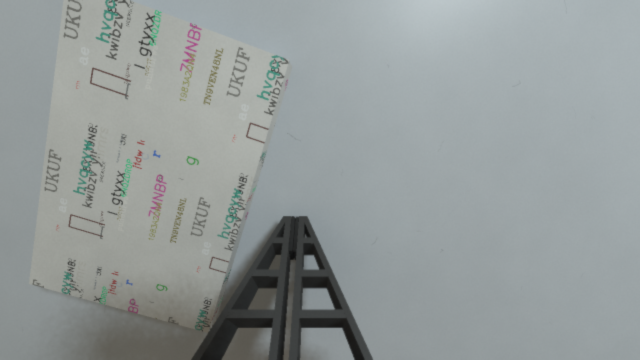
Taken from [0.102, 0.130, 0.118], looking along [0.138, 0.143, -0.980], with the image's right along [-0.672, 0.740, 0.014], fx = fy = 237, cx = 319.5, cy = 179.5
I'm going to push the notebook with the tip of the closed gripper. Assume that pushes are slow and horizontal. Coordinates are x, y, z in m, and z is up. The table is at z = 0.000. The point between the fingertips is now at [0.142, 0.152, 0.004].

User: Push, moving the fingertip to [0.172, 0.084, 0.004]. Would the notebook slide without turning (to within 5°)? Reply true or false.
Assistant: true
